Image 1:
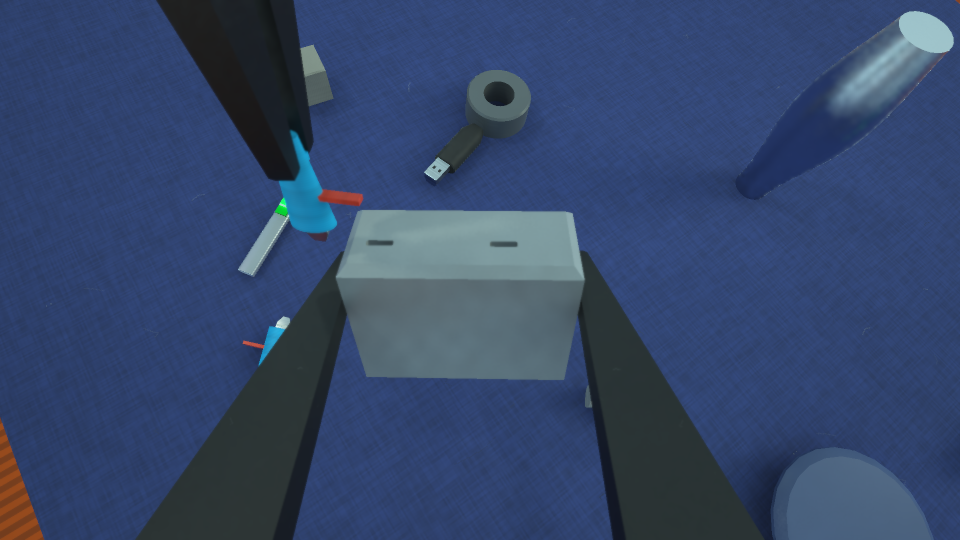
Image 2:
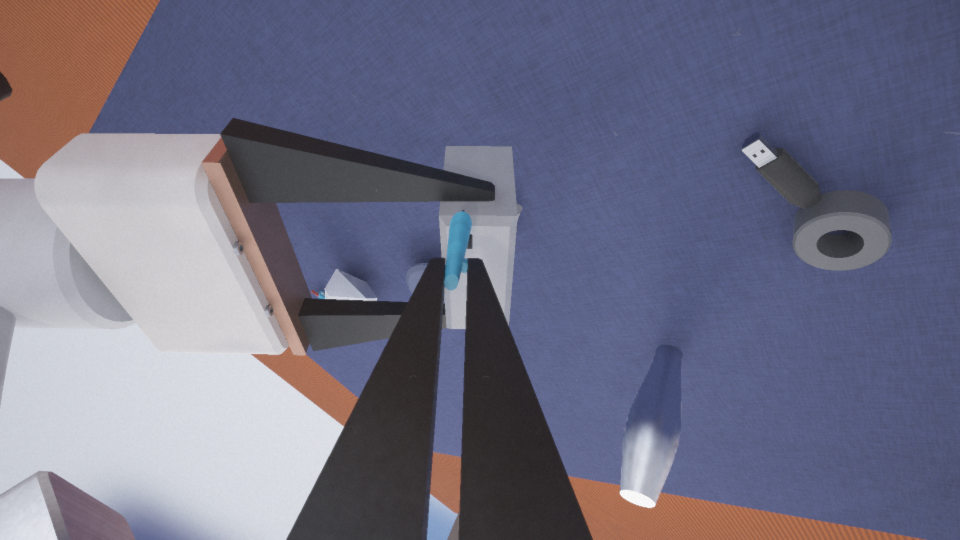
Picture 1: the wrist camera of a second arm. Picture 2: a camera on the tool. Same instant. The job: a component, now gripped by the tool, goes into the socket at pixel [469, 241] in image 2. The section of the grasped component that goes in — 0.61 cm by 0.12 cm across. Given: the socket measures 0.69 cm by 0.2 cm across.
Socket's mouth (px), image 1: [379, 242]
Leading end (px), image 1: [320, 240]
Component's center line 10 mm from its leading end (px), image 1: [309, 209]
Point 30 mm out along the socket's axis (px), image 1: [357, 136]
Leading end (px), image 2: [462, 213]
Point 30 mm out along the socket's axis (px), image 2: [467, 308]
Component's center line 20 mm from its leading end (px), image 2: [455, 256]
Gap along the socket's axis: 2.5 mm
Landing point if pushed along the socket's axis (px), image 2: [462, 208]
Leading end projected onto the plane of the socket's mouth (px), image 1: [322, 247]
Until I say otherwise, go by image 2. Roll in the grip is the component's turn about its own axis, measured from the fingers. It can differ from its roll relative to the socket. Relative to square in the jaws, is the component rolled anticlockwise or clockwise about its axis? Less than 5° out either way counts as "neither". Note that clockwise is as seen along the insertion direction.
Clockwise
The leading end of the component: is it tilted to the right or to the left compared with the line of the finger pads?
Right
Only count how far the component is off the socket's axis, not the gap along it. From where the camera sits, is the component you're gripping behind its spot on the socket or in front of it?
In front
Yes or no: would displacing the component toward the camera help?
No
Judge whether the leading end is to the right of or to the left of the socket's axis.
Left
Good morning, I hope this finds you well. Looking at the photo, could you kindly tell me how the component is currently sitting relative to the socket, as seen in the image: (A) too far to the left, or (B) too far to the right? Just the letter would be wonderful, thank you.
A
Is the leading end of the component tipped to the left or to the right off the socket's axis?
Right
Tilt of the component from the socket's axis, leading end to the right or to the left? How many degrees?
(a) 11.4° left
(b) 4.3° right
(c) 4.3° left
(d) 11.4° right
b
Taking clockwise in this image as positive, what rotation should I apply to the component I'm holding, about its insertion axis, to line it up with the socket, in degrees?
-9.8°
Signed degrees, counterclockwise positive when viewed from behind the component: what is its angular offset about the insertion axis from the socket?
-9.8
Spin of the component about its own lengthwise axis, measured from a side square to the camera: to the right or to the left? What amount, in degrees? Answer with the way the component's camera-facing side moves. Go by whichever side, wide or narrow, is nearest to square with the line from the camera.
1.4° right
